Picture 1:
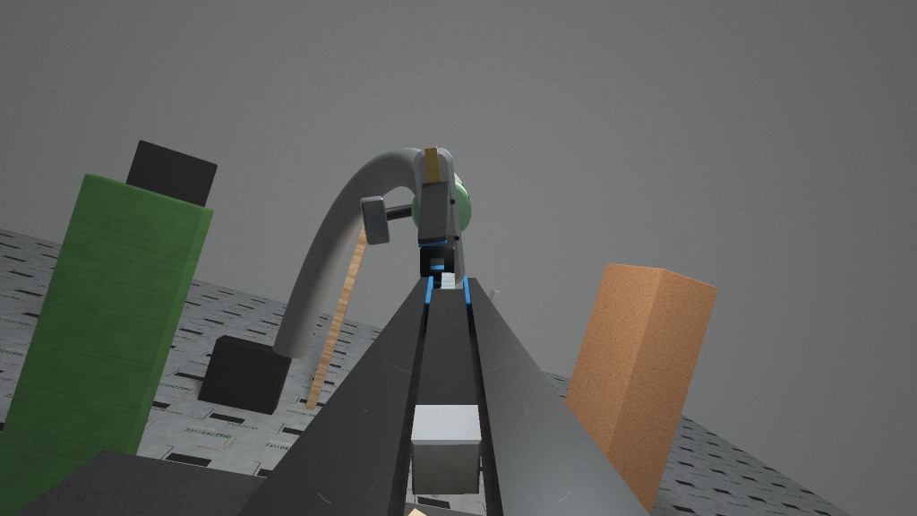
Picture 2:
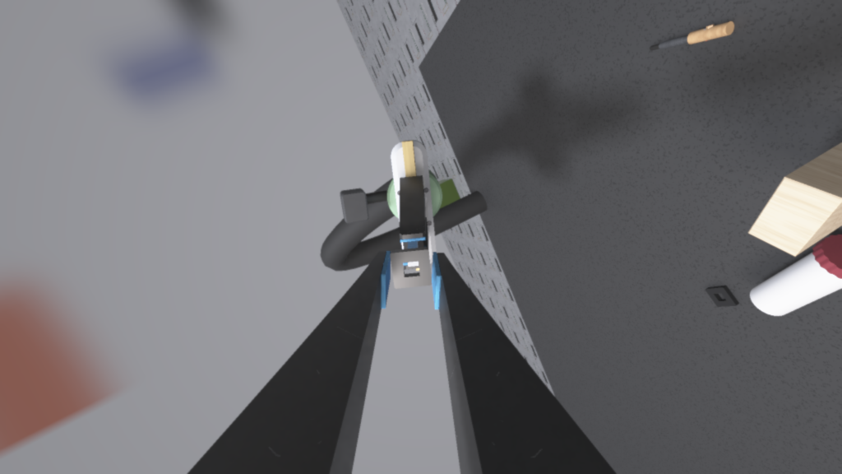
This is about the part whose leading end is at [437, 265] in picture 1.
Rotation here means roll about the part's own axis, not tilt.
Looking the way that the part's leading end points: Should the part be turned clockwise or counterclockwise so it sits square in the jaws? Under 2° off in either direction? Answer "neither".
clockwise
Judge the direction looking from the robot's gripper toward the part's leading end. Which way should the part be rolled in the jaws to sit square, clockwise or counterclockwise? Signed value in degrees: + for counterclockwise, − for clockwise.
-7
